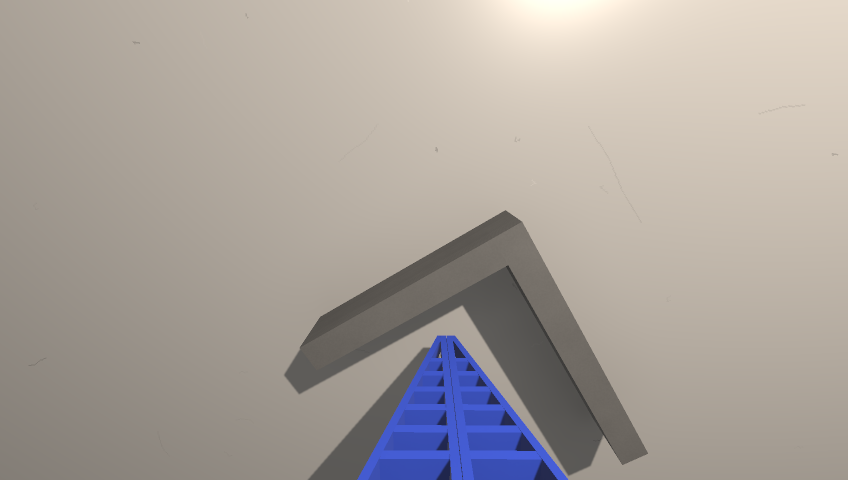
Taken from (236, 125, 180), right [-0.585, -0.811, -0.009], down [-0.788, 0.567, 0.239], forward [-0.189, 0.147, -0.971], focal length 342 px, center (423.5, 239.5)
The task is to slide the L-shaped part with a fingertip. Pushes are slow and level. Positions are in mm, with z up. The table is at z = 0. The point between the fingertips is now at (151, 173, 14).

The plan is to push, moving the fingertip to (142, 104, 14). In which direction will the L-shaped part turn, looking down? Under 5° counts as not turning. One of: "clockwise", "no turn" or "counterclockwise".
no turn
